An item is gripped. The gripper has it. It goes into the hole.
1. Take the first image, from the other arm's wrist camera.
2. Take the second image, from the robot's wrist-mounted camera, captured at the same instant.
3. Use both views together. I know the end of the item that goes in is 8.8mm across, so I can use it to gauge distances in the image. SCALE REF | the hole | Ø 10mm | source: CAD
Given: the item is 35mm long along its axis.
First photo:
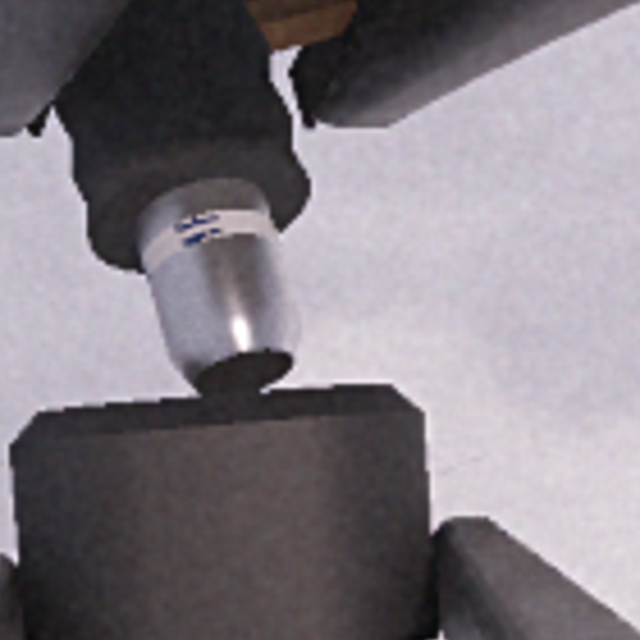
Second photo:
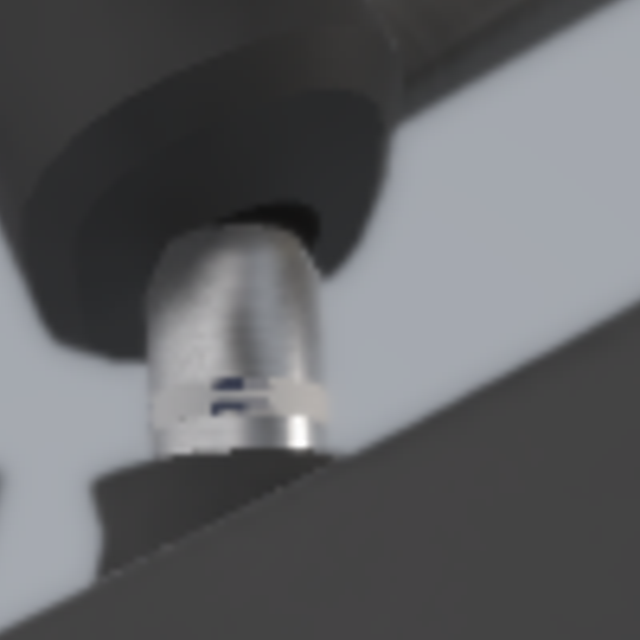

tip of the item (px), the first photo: [244, 373]
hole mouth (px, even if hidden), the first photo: [172, 402]
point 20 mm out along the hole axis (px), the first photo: [146, 83]
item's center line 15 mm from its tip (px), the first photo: [187, 171]
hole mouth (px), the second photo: [232, 263]
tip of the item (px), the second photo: [232, 247]
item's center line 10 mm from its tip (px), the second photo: [239, 448]
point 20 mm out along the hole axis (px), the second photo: [394, 601]
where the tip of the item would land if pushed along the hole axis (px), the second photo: [220, 222]
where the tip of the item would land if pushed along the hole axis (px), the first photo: [246, 397]
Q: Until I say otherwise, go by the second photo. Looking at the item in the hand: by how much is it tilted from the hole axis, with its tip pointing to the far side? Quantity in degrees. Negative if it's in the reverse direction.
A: -6
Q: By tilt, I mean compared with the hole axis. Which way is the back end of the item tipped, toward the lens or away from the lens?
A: Away from the lens
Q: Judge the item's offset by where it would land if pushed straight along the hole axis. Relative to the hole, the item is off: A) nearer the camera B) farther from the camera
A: A
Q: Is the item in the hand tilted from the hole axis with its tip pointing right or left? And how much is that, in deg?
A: 23 degrees right
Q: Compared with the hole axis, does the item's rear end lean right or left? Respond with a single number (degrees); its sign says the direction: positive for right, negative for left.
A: -23
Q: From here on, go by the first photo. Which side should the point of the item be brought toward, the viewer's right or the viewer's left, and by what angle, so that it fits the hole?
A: The viewer's left, 10°
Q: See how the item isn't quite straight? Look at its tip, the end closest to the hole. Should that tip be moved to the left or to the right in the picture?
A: Left
